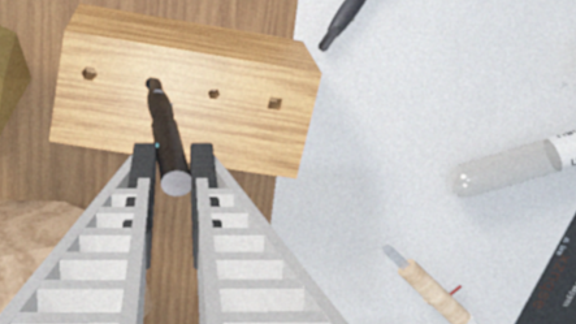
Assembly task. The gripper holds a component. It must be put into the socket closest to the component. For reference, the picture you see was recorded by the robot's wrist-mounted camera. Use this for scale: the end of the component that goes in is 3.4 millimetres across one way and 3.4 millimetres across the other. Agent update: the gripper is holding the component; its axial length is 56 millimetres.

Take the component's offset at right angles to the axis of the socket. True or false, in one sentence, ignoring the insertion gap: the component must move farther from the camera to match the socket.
True, it must move farther from the camera.
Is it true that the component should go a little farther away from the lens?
Yes
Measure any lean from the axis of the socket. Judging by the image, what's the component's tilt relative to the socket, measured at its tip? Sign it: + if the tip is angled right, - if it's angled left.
-6.5°
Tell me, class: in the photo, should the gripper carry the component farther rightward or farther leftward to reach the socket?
It should carry it farther leftward.
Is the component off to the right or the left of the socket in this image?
The right
